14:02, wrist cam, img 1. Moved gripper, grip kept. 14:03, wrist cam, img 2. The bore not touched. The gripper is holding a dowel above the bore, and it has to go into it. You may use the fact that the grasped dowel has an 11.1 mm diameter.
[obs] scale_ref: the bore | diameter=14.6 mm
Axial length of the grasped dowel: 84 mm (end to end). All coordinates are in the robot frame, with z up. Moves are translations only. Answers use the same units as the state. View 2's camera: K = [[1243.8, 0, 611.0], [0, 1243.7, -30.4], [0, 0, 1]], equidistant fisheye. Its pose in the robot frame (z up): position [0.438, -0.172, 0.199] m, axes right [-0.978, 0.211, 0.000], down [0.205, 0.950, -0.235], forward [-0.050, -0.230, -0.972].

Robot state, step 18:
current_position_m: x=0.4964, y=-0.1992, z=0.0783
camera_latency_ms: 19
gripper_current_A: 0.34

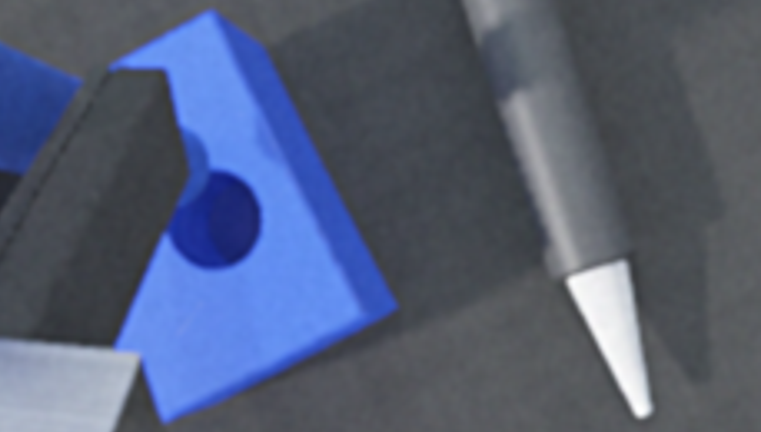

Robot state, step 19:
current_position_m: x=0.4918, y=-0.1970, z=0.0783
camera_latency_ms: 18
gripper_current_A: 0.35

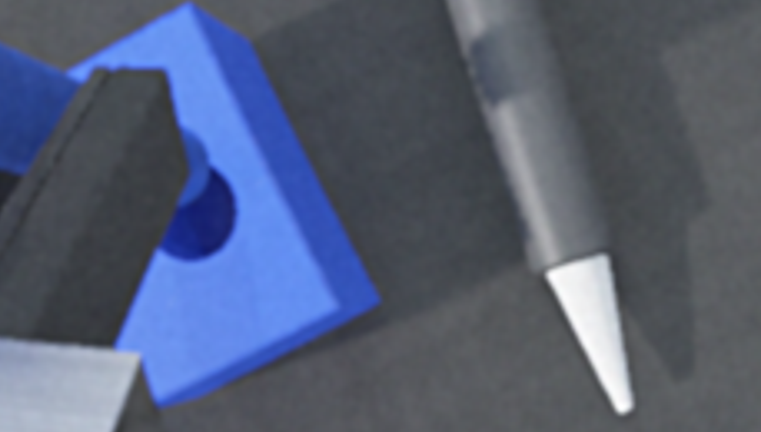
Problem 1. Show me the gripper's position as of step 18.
x=0.4964, y=-0.1992, z=0.0783
